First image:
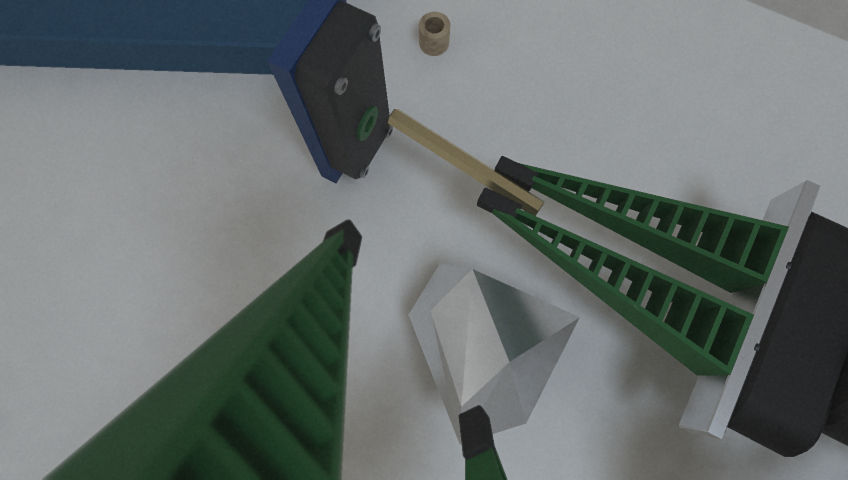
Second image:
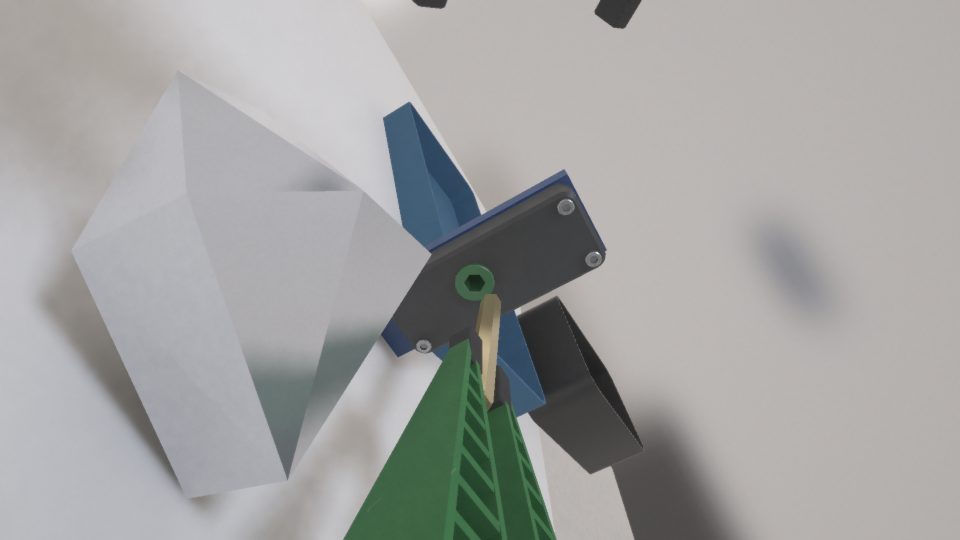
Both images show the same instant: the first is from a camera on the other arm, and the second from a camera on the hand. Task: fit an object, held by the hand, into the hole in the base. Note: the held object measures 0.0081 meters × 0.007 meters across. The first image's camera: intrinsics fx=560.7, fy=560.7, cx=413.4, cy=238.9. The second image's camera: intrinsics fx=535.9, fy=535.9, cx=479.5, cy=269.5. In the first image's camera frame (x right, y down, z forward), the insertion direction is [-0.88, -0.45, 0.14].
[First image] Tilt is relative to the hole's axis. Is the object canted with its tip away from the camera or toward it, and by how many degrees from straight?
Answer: Tip away from the camera, 2°

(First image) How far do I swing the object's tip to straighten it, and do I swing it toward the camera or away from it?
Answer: 2°, toward the camera

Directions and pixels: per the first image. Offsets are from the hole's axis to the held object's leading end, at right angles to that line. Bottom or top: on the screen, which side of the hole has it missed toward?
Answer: top

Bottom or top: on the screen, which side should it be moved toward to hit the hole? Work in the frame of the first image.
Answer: bottom

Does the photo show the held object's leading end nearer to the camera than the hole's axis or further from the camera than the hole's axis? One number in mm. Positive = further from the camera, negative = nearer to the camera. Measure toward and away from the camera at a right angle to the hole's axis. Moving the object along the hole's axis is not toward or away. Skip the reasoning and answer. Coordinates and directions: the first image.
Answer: -0.5

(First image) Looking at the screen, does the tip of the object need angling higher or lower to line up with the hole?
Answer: Lower

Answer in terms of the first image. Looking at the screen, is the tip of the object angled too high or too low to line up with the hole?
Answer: Too high

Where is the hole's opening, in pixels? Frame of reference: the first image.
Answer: (369, 124)

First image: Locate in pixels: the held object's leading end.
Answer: (392, 115)

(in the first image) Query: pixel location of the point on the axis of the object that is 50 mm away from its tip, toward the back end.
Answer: (489, 177)

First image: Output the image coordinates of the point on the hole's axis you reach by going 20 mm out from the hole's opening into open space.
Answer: (409, 144)

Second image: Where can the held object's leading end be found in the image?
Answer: (490, 301)

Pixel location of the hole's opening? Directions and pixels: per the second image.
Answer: (474, 283)

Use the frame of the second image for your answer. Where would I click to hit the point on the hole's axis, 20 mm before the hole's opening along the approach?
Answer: (474, 306)

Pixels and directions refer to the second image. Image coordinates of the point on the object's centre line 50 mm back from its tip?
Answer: (483, 360)

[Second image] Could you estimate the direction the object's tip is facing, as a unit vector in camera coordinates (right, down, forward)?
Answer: [0.07, -0.29, 0.95]

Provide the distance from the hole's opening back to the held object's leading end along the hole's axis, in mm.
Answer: 7.8 mm

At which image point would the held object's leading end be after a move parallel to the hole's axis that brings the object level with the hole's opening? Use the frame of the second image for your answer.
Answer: (490, 293)

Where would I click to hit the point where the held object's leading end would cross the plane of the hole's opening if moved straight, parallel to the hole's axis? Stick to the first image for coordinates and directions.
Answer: (376, 107)
